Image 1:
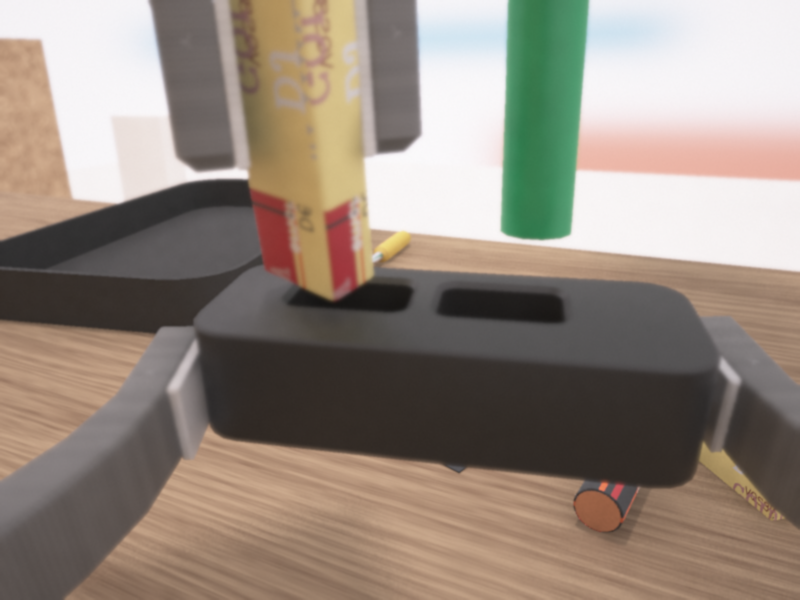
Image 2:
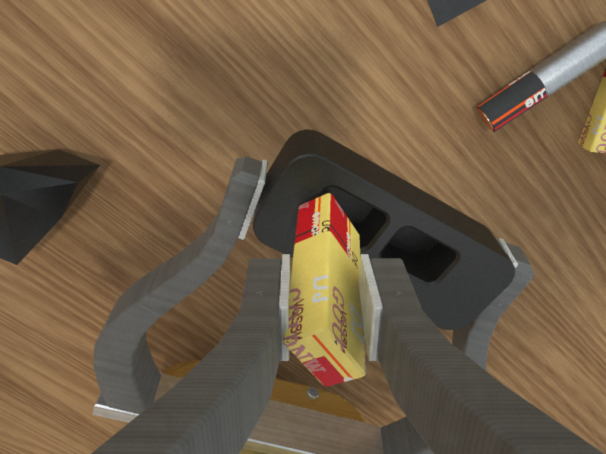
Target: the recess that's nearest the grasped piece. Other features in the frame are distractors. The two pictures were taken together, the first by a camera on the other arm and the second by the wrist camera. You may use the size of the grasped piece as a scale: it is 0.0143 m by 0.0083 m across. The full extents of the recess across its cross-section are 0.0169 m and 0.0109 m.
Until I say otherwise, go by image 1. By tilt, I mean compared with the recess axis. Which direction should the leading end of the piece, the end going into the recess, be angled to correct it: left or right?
left
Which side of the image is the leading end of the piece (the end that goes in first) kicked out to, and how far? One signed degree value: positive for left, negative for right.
-3°
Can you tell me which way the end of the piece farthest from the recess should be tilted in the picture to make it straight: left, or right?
Right
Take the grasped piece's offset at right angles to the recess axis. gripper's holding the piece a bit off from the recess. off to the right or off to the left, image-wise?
to the left
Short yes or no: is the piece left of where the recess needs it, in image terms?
Yes
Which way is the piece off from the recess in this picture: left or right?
left
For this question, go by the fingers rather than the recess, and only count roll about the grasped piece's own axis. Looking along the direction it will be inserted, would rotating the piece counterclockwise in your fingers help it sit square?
No
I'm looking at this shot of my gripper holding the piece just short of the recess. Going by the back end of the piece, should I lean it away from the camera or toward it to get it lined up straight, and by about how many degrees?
Away from the camera, 9°
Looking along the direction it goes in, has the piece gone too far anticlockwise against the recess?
No
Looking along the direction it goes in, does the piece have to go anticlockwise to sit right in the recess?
Yes
